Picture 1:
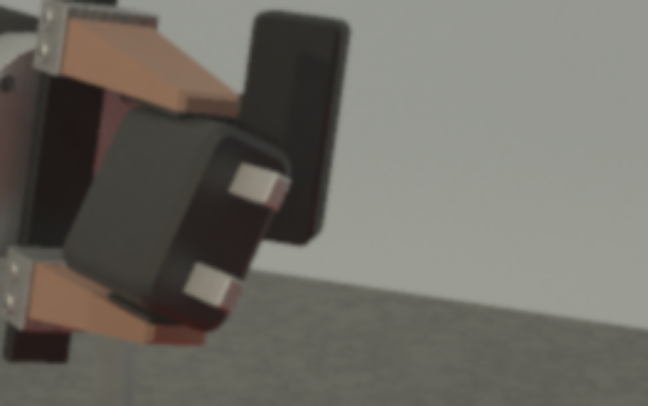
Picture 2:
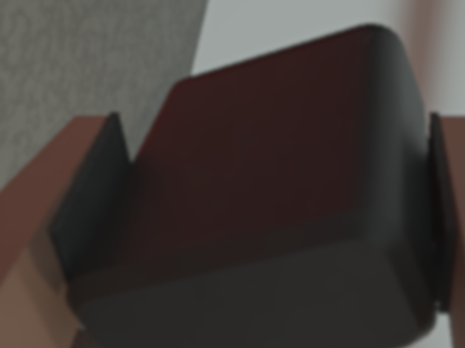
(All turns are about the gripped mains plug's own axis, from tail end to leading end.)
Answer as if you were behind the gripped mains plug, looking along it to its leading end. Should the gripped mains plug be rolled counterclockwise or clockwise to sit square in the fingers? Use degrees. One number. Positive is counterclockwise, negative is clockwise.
-19.4
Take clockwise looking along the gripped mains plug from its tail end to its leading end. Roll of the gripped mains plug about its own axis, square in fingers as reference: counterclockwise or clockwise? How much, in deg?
Counterclockwise, 19.4°
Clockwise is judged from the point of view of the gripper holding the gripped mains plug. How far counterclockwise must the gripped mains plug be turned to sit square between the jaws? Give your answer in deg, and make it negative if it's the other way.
-19.4
